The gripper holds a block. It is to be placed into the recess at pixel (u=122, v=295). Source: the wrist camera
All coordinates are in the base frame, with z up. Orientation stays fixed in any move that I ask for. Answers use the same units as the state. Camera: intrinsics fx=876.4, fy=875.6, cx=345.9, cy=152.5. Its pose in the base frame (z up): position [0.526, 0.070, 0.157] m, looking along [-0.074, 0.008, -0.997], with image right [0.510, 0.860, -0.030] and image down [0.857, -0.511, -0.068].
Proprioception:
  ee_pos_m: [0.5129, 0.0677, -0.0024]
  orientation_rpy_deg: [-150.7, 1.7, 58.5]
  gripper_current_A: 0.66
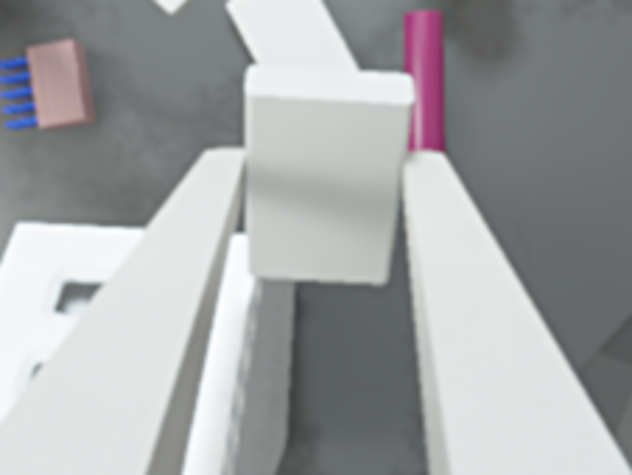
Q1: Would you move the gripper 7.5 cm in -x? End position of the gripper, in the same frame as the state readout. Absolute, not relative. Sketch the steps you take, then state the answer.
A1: Now at [0.5129, 0.0677, -0.0024]
Move by [-0.0750, 0.0000, 0.0000]
x: 0.5129 - 0.0750 = 0.4379
y: 0.0677 + 0.0000 = 0.0677
z: -0.0024 + 0.0000 = -0.0024
So: [0.4379, 0.0677, -0.0024]
